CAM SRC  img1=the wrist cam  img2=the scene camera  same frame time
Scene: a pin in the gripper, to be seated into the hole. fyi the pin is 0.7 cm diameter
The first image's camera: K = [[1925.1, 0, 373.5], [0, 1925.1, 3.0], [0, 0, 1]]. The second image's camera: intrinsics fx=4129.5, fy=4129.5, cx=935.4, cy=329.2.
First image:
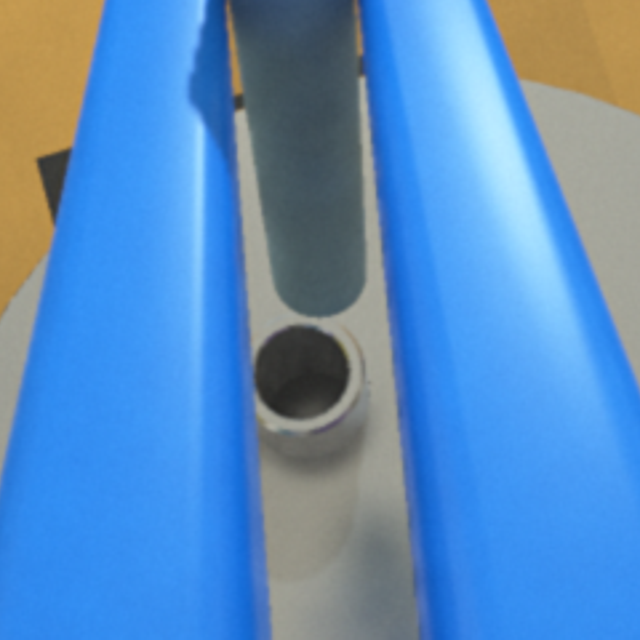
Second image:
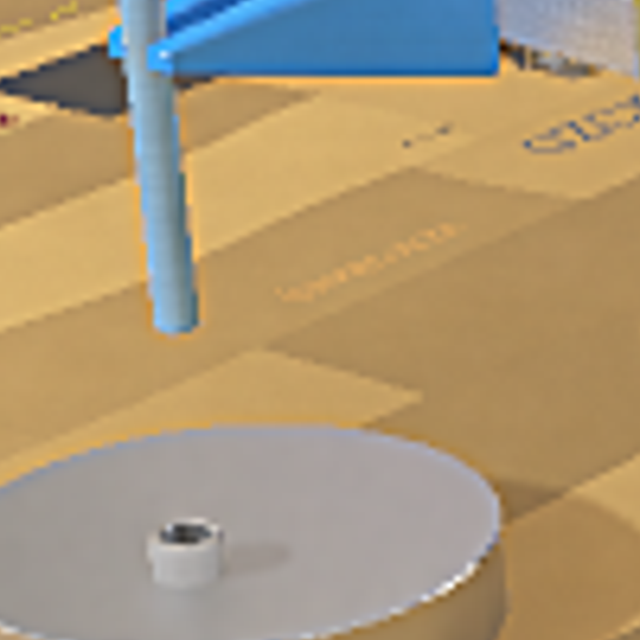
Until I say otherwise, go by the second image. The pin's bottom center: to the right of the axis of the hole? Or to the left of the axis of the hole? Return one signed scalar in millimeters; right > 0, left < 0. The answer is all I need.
1.5

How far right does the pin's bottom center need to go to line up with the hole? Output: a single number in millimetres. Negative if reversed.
-1.5

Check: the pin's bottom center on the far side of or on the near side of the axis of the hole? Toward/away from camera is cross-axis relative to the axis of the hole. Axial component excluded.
Far side

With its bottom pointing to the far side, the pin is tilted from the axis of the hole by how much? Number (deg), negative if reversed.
-2

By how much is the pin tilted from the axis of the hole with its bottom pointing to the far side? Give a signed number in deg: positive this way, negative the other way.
-2

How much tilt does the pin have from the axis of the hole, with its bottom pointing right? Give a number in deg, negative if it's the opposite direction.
1
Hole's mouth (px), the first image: [301, 371]
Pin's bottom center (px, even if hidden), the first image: [319, 277]
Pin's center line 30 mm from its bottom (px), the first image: [301, 94]
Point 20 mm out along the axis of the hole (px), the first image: [280, 292]
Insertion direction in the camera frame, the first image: [0.05, 0.49, 0.87]
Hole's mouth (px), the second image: [186, 532]
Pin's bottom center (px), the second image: [178, 328]
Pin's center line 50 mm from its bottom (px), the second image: [144, 23]
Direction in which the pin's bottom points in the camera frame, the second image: [0.04, 0.94, 0.34]
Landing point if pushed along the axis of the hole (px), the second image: [195, 518]
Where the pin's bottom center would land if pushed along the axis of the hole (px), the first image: [347, 411]
